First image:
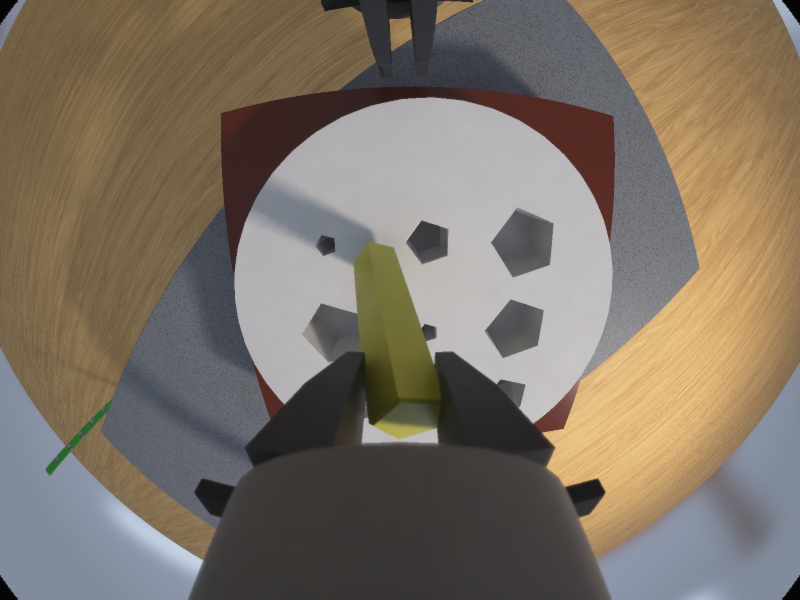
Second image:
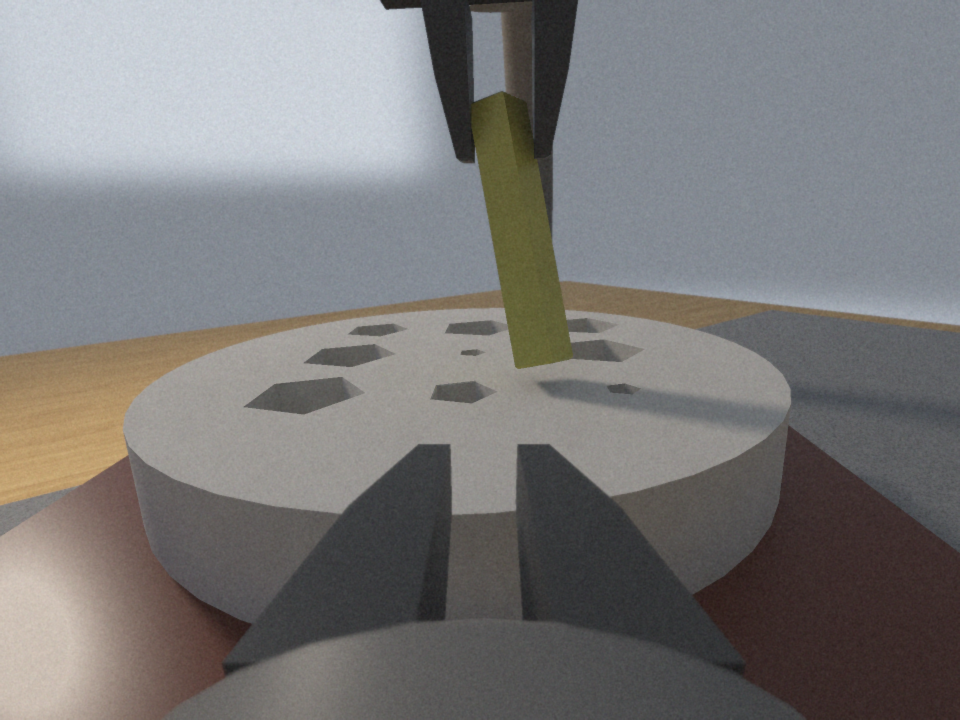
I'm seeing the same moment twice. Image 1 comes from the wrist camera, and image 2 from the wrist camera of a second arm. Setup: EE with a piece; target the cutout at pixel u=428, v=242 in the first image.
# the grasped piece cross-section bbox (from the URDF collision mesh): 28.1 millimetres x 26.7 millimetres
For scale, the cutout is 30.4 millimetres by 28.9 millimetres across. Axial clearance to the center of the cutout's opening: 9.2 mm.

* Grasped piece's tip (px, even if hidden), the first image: (375, 259)
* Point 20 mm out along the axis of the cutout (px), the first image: (431, 247)
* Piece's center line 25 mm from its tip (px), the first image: (379, 278)
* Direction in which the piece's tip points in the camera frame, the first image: [-0.16, -0.57, 0.80]
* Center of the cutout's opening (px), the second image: (462, 391)
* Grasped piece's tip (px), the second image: (541, 364)
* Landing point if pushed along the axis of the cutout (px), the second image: (541, 383)
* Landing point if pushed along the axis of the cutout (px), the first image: (376, 256)
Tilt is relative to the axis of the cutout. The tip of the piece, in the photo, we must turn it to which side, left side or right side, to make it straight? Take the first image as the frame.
right
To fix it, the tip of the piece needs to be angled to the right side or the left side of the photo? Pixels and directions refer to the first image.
It needs to be angled to the right side.
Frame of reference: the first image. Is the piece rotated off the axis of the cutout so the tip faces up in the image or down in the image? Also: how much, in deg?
15° up
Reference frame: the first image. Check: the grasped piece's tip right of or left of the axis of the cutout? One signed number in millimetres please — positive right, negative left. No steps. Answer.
-35.9
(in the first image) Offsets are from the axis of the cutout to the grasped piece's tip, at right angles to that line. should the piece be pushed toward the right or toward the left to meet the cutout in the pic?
toward the right
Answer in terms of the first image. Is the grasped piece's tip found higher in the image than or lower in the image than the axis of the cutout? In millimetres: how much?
10.0 mm lower
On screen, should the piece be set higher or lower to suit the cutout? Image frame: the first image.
higher
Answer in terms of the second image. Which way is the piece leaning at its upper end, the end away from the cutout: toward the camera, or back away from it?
Back away from it
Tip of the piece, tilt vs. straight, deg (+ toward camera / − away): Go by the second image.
15°
